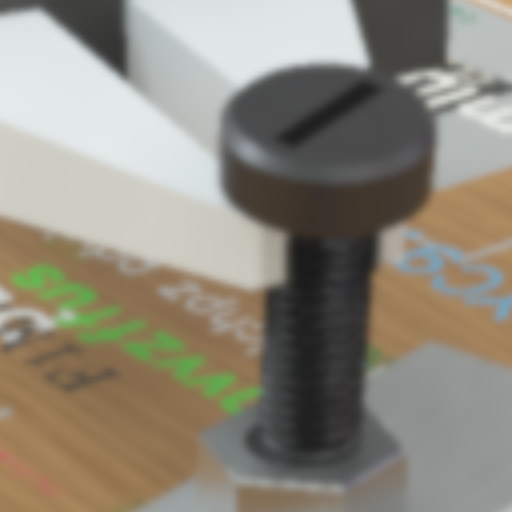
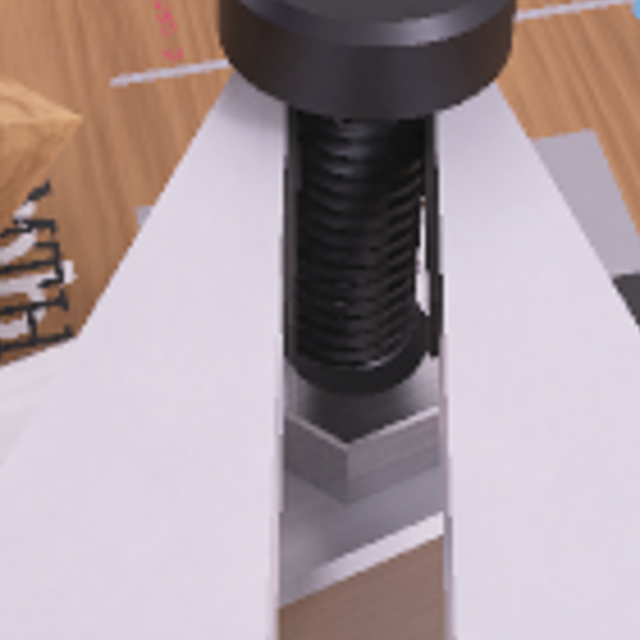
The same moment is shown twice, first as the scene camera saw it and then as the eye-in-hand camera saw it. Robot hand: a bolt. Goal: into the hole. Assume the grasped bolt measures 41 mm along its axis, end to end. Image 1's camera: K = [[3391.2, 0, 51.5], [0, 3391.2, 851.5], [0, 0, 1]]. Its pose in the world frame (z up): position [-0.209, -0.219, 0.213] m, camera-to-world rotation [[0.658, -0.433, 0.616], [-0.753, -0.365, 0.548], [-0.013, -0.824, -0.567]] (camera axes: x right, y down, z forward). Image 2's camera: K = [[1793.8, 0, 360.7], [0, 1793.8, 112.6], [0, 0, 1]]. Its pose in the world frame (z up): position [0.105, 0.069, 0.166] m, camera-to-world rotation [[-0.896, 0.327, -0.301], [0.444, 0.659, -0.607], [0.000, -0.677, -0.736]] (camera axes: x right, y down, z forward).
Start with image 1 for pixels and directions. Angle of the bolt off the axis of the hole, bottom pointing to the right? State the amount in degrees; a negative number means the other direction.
-1
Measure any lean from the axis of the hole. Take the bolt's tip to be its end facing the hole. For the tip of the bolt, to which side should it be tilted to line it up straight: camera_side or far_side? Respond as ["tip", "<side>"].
["tip", "camera_side"]
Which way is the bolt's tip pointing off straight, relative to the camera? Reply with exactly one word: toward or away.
away
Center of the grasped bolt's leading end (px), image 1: (309, 431)
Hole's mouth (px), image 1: (302, 440)
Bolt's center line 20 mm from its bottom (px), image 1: (319, 281)
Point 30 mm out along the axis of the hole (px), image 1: (310, 190)
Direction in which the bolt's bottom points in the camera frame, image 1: [0.00, 0.72, 0.69]
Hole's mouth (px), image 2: (355, 333)
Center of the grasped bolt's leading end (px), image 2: (346, 327)
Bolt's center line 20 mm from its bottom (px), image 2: (357, 155)
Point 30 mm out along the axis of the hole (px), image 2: (354, 105)
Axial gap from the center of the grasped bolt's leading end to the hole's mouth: 1.0 mm
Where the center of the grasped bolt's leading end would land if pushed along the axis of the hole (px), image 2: (346, 333)
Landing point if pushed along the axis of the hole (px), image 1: (309, 439)
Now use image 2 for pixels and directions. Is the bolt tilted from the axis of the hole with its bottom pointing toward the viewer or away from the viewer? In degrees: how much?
Toward, 9°
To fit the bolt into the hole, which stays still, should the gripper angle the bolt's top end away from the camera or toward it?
Angle the top end 9 degrees toward the camera.
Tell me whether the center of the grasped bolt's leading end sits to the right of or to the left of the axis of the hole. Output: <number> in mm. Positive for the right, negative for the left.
-0.8
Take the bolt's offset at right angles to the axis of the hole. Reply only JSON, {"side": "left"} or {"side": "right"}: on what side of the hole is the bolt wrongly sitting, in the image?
{"side": "left"}
